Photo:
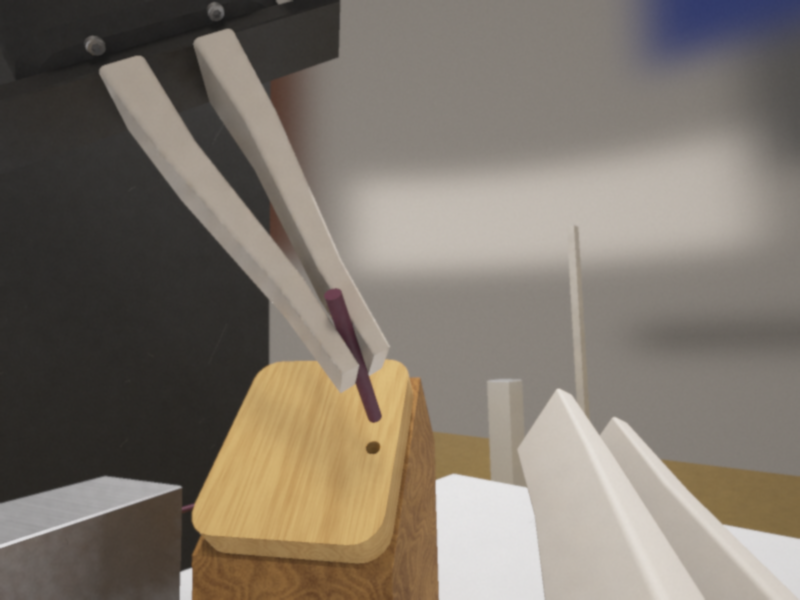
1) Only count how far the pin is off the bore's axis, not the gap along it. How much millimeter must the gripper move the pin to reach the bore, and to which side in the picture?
3.6 mm to the left

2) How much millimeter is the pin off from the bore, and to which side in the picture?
3.6 mm to the right

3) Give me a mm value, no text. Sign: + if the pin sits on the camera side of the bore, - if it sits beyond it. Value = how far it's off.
6.9

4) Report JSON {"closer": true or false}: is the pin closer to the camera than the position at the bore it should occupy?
{"closer": true}

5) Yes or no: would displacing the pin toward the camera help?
No
